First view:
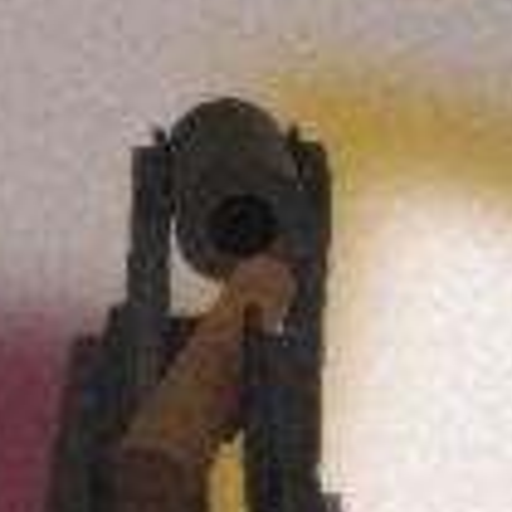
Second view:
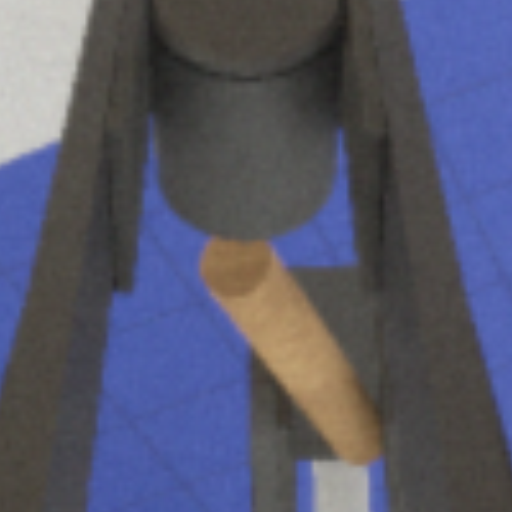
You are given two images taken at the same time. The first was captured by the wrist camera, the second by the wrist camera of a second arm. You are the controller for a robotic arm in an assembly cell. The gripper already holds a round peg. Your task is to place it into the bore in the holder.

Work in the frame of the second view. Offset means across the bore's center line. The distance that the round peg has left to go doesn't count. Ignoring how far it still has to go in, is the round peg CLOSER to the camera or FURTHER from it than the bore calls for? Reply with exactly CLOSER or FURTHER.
CLOSER

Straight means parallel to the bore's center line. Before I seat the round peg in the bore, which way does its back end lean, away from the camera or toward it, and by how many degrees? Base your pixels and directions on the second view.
Away from the camera, by 12 degrees.

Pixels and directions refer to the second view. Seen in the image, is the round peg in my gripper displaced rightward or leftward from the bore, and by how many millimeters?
Leftward, 1.3 mm

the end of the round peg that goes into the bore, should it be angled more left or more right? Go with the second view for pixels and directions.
right

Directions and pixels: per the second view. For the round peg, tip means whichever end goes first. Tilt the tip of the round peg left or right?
Right
